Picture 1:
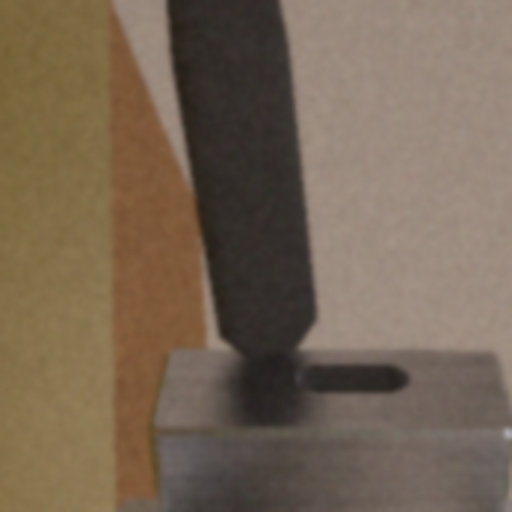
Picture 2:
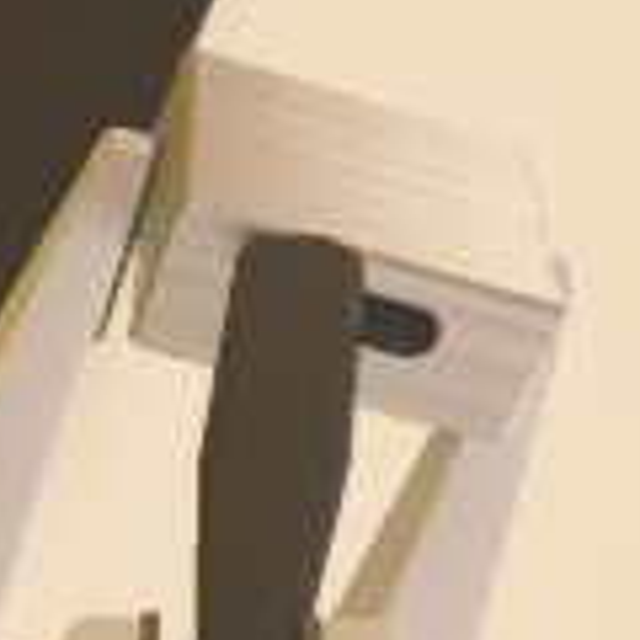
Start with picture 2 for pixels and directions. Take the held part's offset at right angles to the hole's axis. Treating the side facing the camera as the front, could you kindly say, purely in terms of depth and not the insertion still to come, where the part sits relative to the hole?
In front of it
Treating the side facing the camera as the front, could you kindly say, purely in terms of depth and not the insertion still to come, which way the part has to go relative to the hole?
Toward the back
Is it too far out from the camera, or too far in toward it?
Too far in toward the camera, 11.2 mm.
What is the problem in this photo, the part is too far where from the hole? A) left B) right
A
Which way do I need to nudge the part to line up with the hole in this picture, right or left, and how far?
Right, 8.0 mm
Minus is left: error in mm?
-8.0 mm
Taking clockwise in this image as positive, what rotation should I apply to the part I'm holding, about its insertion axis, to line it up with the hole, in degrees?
+17.4°
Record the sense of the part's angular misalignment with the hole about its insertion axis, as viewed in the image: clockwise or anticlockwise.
anticlockwise
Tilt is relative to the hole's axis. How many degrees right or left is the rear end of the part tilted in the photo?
4.8° left.
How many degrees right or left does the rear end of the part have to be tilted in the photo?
4.8° right.
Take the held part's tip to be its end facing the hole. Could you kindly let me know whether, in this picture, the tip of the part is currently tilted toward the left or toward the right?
The tip is tilted toward the right.
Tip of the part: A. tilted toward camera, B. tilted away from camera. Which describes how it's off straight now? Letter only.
B
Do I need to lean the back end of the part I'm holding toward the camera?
No.
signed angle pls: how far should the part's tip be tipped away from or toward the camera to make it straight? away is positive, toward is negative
-1.9°
